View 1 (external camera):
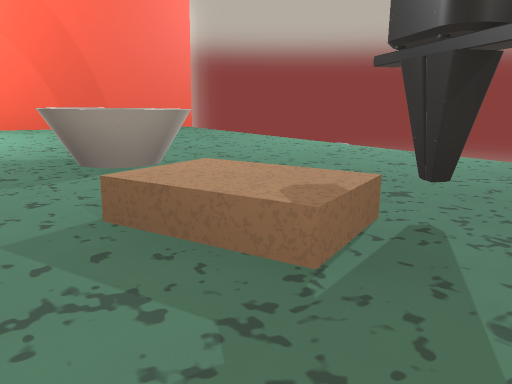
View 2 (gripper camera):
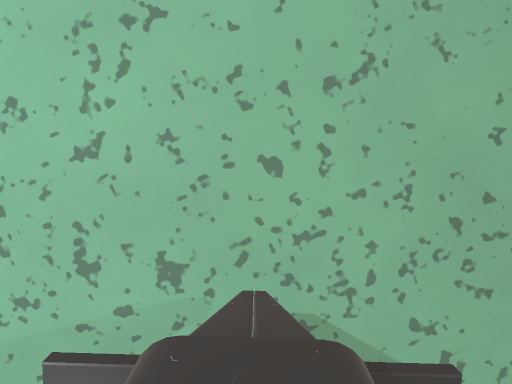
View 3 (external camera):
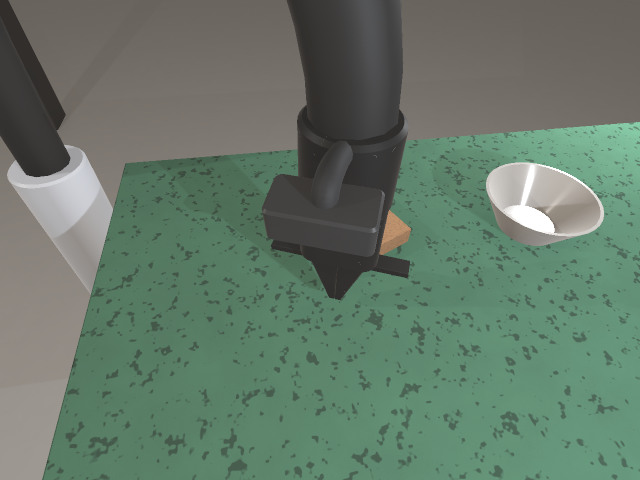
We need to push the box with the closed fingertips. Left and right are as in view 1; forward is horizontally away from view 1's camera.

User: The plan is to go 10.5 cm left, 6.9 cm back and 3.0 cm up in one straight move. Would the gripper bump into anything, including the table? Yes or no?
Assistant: No
